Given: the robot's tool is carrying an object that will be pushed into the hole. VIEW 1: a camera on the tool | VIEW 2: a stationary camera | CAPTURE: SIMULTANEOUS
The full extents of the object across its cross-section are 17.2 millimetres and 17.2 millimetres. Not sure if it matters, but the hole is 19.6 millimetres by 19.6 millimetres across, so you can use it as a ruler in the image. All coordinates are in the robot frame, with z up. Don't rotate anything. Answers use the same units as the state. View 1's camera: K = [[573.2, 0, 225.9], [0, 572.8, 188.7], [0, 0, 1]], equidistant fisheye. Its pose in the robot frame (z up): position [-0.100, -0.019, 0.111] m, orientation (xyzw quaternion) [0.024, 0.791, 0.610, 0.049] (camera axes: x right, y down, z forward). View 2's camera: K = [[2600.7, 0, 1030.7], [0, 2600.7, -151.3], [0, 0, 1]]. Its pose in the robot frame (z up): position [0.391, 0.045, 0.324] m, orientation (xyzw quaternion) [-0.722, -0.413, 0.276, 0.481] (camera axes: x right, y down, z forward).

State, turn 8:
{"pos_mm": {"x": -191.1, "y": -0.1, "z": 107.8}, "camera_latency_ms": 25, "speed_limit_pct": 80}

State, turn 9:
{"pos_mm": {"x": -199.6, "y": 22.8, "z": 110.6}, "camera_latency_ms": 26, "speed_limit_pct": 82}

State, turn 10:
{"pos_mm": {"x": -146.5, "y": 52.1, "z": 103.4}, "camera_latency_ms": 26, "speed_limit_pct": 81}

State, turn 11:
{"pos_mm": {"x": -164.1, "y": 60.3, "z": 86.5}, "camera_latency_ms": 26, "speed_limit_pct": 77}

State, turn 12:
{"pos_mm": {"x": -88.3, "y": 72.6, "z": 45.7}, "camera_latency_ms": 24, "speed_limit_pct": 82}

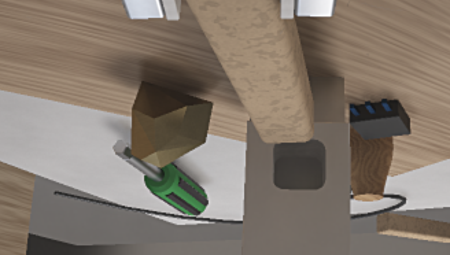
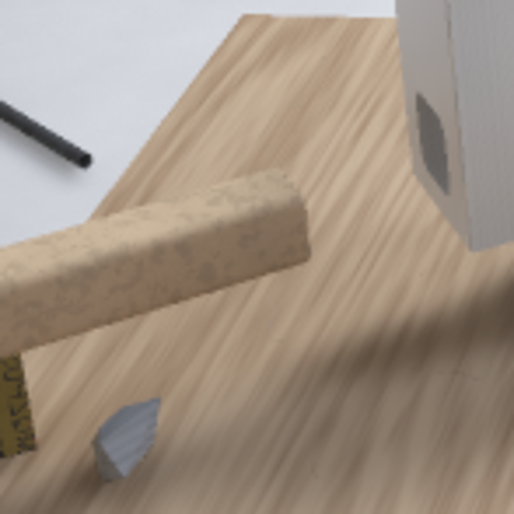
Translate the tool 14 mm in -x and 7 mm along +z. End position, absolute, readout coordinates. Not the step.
{"x": -102.3, "y": 72.6, "z": 52.7}
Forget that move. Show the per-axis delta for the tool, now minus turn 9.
{"x": 111.3, "y": 49.8, "z": -64.9}
